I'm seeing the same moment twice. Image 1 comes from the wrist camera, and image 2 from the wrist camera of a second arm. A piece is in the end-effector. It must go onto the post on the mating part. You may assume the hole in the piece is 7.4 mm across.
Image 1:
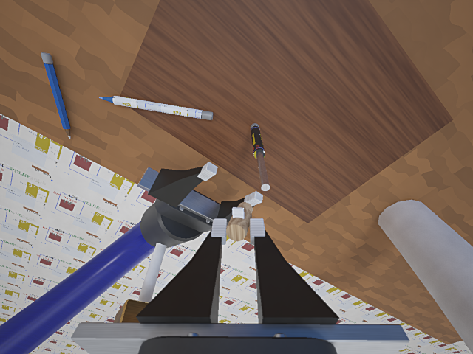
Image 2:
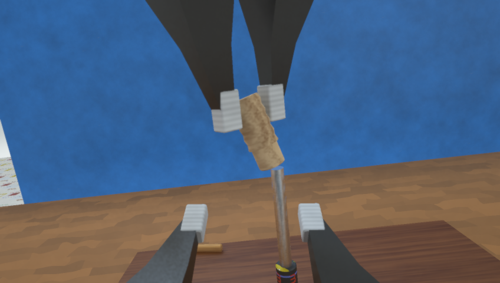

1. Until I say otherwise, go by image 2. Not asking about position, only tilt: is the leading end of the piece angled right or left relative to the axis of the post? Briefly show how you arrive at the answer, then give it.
Leading end at (272, 164)
30 mm back along its center line: (245, 104)
If it were straight, that would be at (265, 99)
The difference has a component of 20.8 px left
At about 2.27 px/mm, that's 20.8 / 2.27 = 9.2 mm
Its back end leans asin(9.2 / 30) = 18° that way, so its leading end points right
So: right
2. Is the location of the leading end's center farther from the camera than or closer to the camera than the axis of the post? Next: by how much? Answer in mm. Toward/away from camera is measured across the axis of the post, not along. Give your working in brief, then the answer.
Image 2: leading end at (272, 164), post at (276, 167)
Image 1: leading end at (245, 208), post at (265, 187)
Let g be the gap along the axis, d the offset away from image 2's camera, and s the offset to the right in image 2
s ≈ -2.1 mm
In image 2 it looks 1.6 mm out along the axis: 0.95 g + 0.3 d = 1.6
In image 1 it looks -19.1 mm across the axis (right is positive): 0.81 d + 0.59 s = -19.1
Solving: g = 8.6 mm, d = -22.1 mm
So: closer, 22.1 mm
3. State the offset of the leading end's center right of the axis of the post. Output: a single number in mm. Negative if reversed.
-2.1
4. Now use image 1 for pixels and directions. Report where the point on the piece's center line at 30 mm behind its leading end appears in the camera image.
(236, 230)
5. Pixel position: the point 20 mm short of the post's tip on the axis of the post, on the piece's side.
(268, 203)
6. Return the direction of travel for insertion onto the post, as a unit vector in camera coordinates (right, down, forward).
[0.01, -0.55, 0.83]
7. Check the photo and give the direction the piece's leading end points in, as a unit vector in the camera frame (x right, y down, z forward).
[0.24, -0.35, 0.91]
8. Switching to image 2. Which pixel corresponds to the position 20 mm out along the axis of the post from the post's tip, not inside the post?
(273, 131)
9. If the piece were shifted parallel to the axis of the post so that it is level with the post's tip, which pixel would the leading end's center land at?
(274, 182)
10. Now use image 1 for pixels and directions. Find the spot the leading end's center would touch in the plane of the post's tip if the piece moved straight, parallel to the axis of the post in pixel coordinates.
(245, 201)
